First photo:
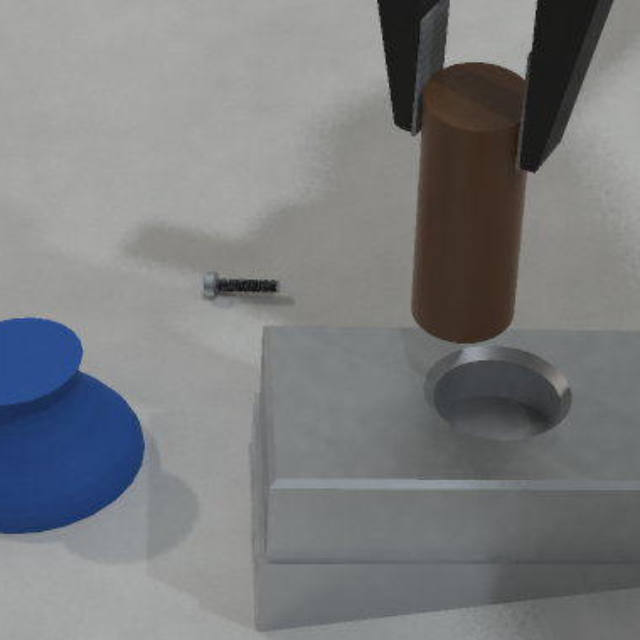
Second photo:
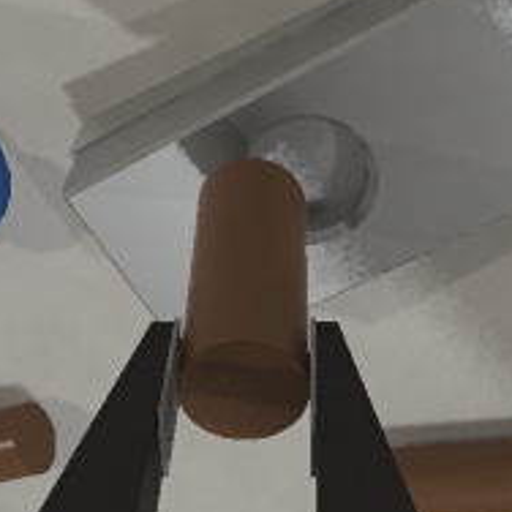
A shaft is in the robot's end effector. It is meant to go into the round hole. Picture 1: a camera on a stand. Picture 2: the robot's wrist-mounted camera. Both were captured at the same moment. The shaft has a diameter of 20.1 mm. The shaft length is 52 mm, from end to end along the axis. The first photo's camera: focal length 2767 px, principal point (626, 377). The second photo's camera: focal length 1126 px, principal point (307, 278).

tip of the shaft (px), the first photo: (462, 308)
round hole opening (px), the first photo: (498, 392)
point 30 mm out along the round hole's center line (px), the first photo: (512, 269)
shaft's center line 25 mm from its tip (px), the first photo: (470, 210)
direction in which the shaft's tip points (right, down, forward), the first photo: [-0.10, 0.72, 0.69]
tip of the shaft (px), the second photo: (251, 204)
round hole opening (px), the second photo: (306, 181)
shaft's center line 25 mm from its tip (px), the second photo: (248, 284)
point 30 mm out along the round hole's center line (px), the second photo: (306, 256)
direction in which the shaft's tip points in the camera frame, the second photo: [-0.02, -0.59, 0.80]
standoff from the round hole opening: 15 mm
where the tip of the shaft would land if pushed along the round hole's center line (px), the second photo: (255, 169)
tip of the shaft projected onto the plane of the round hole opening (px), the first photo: (456, 368)
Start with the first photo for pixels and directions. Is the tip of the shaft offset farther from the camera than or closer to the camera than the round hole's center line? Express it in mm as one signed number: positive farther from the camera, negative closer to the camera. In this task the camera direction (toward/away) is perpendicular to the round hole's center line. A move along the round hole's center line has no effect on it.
+6
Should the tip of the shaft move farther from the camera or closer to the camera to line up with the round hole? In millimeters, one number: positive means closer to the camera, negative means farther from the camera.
+6
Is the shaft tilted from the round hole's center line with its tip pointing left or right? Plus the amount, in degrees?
1 degree right
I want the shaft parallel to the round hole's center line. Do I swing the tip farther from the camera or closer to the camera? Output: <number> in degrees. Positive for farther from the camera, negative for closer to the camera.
-5
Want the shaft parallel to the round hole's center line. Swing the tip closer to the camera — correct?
yes
